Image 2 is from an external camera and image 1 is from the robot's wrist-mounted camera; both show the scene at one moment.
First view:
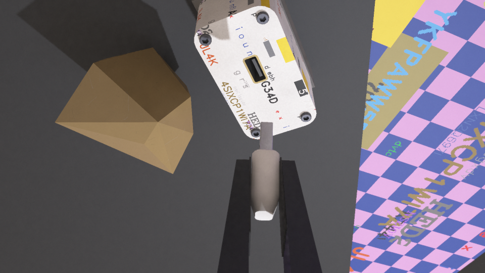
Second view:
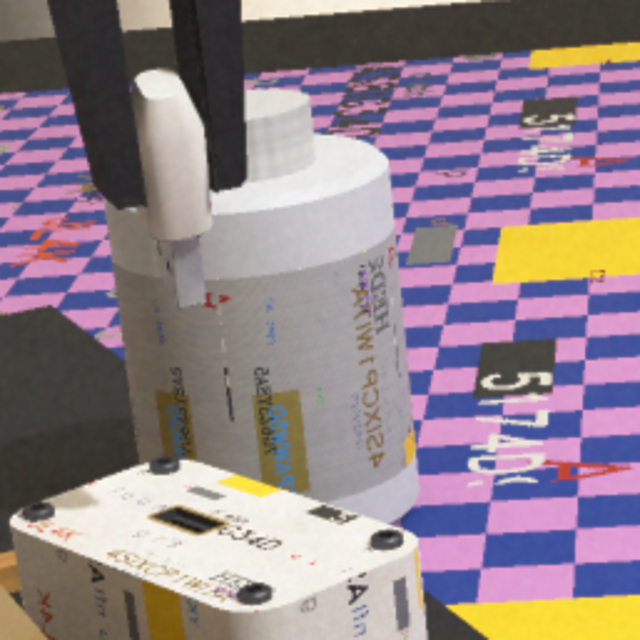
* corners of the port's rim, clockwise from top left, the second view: (150, 516), (176, 506), (225, 524), (199, 534)
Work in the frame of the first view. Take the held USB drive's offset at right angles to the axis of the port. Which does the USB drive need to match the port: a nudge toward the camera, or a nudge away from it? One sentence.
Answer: It needs a nudge toward the camera.
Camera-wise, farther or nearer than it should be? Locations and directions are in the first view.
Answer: Farther
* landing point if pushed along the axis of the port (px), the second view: (211, 519)
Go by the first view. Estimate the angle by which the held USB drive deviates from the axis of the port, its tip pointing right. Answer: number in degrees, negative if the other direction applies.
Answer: 4
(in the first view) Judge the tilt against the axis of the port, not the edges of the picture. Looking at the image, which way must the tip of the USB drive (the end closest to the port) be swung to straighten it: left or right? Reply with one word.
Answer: left
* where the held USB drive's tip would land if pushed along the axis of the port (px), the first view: (263, 72)
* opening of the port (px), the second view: (187, 520)
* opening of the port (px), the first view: (255, 69)
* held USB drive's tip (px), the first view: (266, 130)
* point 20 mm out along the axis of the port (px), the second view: (172, 399)
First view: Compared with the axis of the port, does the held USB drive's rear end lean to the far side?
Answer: yes
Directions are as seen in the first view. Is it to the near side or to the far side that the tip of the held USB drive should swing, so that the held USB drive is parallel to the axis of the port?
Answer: far side
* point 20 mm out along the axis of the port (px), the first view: (256, 97)
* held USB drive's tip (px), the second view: (181, 286)
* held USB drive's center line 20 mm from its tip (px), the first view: (264, 177)
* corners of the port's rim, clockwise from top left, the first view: (244, 60), (255, 55), (266, 78), (255, 82)
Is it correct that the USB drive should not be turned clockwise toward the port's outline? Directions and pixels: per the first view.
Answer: Yes
